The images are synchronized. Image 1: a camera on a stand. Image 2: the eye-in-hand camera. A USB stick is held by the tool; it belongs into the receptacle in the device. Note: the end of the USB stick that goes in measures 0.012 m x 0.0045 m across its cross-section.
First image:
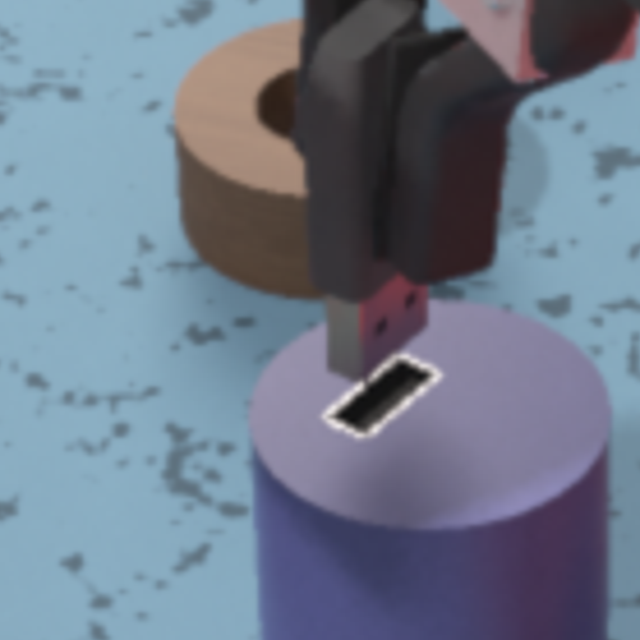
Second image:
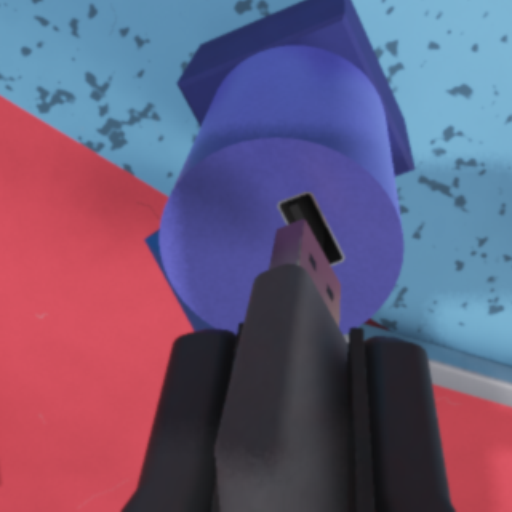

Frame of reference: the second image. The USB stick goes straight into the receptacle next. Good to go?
Yes. It's lined up and straight, so push it straight in.

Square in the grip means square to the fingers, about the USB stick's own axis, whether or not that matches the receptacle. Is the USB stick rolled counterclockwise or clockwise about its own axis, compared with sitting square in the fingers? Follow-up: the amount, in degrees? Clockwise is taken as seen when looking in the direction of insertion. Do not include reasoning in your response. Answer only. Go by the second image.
28.3° counterclockwise

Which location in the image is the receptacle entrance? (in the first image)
(382, 395)

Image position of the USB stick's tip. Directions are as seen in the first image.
(378, 348)

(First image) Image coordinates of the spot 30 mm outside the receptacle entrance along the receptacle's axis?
(376, 161)

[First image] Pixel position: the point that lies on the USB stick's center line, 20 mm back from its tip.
(373, 195)

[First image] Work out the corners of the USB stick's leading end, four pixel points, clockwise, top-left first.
(326, 372), (394, 309), (430, 325), (362, 388)

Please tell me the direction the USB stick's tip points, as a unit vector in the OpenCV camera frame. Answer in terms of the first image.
[0.06, 0.74, 0.67]

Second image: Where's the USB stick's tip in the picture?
(309, 257)

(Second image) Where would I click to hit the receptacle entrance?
(311, 232)

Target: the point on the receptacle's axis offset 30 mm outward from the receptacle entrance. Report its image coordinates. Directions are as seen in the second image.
(299, 396)

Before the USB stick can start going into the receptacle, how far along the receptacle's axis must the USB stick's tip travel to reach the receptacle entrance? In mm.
6.4 mm

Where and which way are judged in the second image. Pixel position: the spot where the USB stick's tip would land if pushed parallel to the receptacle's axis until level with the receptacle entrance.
(311, 230)

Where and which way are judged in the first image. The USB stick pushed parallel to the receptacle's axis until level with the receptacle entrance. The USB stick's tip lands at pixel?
(380, 397)

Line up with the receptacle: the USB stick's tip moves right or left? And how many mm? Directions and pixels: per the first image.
0.2 mm right
